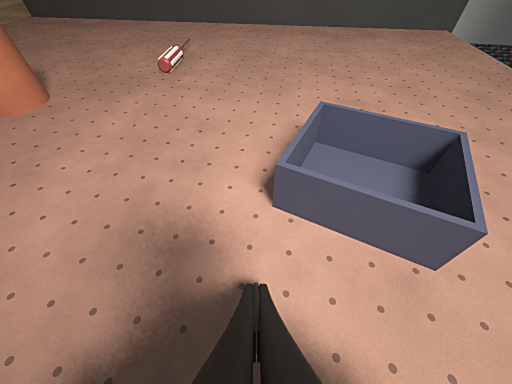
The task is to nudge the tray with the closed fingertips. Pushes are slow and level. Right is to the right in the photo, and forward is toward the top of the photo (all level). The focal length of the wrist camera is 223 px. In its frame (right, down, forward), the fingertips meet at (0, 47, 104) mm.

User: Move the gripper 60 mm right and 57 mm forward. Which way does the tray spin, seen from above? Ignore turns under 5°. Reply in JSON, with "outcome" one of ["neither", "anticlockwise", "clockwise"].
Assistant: {"outcome": "neither"}
